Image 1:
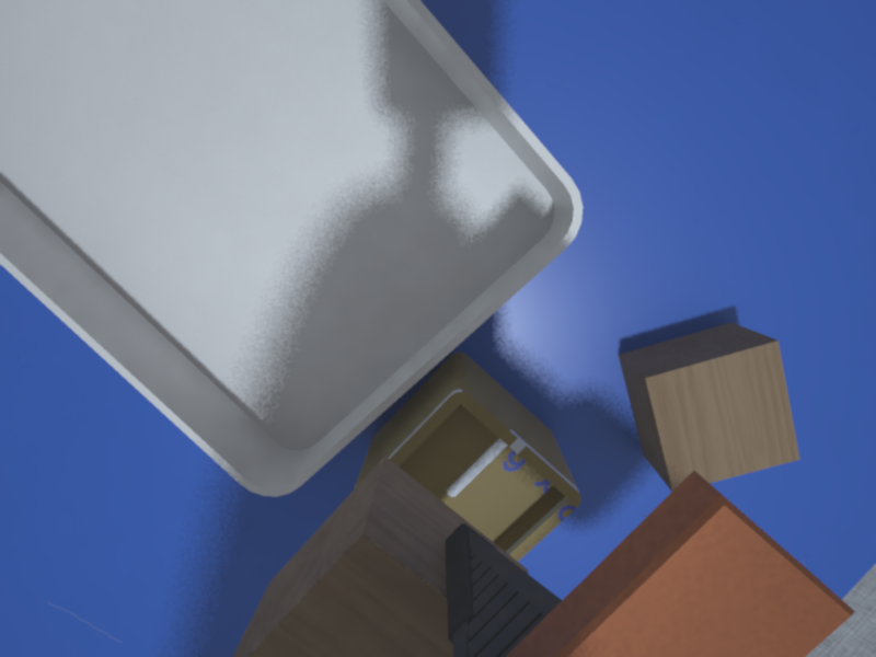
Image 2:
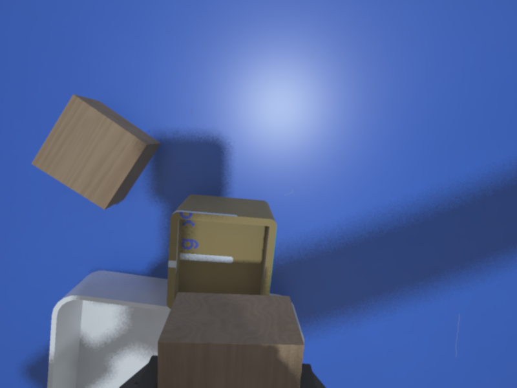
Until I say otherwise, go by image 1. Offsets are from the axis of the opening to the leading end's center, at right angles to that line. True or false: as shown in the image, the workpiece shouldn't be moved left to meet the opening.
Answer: True
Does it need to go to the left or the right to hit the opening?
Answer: right
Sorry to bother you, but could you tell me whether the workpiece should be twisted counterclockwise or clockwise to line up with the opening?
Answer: Clockwise
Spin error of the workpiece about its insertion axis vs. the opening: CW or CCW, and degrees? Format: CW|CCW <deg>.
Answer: CCW 2
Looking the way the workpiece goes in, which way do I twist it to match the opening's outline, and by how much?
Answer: Clockwise, 2°
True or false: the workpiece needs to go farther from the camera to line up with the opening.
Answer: True
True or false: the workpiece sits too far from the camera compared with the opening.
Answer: False
